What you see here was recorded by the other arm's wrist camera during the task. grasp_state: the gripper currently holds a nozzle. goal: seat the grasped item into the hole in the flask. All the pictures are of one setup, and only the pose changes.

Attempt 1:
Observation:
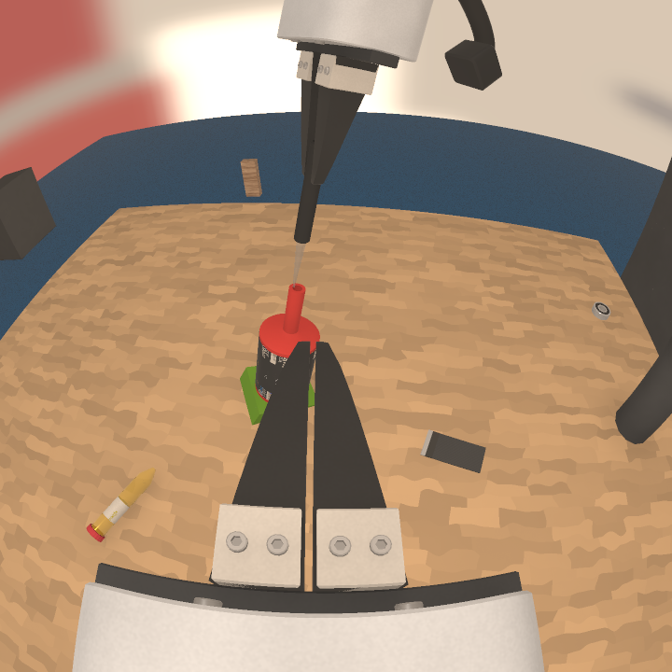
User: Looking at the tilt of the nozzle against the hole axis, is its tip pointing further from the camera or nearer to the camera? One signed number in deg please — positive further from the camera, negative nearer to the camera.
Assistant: 0
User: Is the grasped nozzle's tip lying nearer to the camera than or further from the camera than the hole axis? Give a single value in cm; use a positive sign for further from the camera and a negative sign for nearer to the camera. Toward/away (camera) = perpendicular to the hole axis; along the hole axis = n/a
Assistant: 0.05
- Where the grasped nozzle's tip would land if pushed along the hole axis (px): x=293, y=287

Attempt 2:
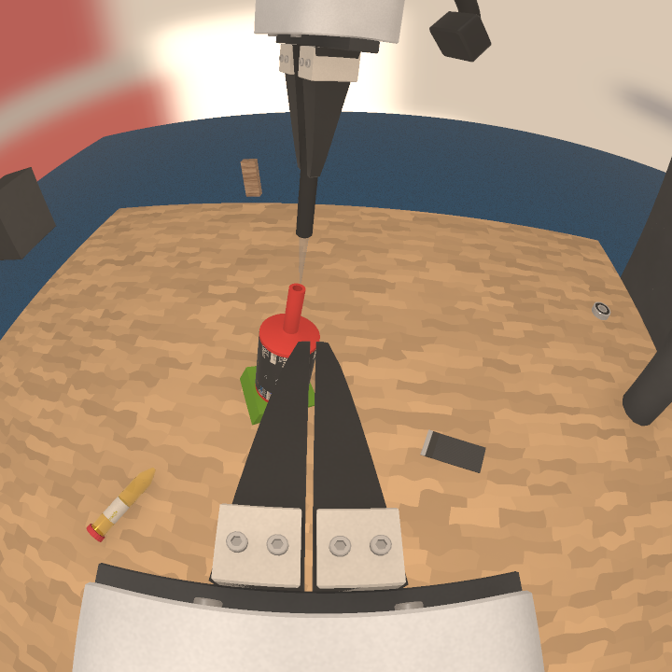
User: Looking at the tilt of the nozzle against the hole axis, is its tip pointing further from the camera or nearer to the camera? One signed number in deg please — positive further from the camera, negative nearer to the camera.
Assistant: 1
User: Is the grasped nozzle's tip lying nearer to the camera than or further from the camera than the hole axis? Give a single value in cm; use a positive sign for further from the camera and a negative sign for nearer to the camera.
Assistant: 0.03
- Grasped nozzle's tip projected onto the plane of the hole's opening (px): x=299, y=288
